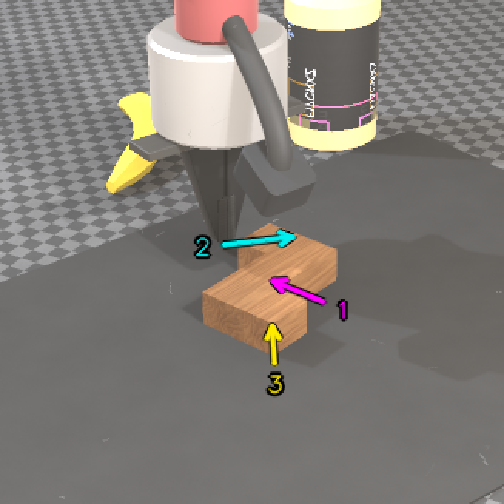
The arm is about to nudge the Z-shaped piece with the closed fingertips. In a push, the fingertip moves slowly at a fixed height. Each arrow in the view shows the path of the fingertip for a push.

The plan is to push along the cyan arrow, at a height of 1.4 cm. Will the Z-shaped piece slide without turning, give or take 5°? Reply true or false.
false
